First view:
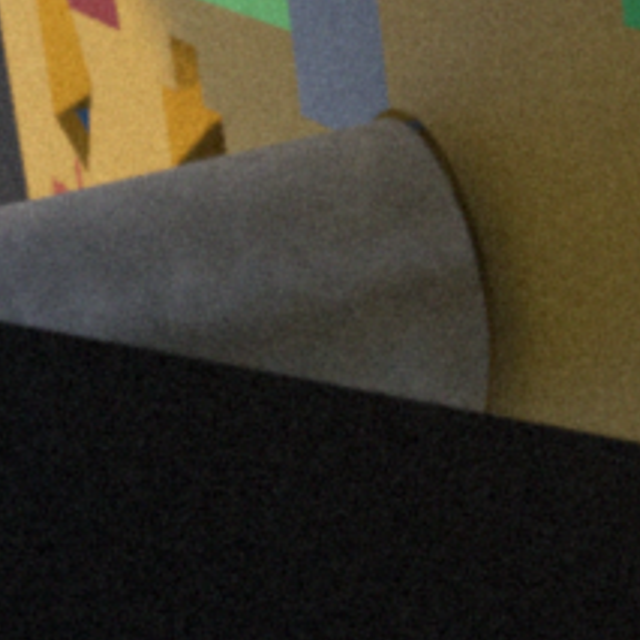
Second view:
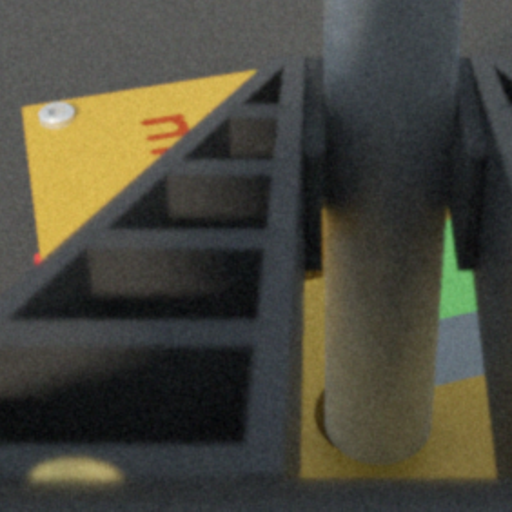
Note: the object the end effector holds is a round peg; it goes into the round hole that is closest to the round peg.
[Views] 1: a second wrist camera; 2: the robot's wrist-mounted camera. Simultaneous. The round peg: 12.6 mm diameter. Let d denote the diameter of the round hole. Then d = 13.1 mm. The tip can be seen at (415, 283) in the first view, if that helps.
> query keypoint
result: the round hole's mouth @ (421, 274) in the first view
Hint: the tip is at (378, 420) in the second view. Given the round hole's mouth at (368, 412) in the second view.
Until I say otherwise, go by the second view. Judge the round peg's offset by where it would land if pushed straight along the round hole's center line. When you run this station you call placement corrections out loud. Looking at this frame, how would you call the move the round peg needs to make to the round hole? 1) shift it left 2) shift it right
1
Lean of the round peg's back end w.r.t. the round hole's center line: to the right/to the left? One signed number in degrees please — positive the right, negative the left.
0
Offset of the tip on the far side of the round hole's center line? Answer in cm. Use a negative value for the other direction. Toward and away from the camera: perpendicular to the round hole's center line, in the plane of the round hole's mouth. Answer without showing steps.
-0.20
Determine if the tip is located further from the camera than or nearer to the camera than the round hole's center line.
nearer
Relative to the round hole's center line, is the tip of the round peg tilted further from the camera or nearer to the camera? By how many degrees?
0 degrees
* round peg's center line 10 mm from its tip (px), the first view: (145, 342)
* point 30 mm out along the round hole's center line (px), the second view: (373, 219)
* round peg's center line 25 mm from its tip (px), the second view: (384, 260)
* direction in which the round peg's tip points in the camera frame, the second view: [0.00, 0.85, 0.53]
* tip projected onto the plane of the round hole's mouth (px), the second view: (378, 426)
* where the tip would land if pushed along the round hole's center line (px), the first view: (444, 277)
